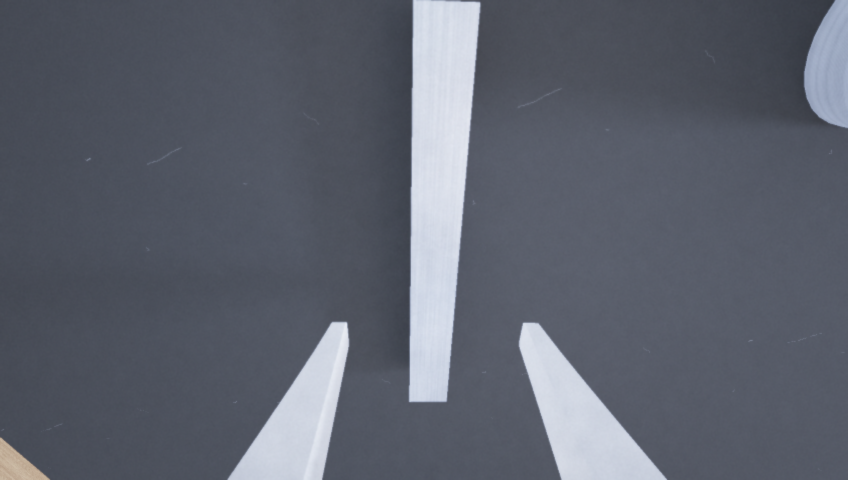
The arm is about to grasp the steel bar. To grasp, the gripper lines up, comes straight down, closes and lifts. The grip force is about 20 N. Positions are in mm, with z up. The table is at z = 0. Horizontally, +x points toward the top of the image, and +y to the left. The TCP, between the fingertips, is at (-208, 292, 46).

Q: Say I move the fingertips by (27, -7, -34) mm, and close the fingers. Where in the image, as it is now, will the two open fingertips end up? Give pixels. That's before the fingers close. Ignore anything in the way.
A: (368, 234) and (524, 236)

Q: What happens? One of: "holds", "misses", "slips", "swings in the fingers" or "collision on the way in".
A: holds
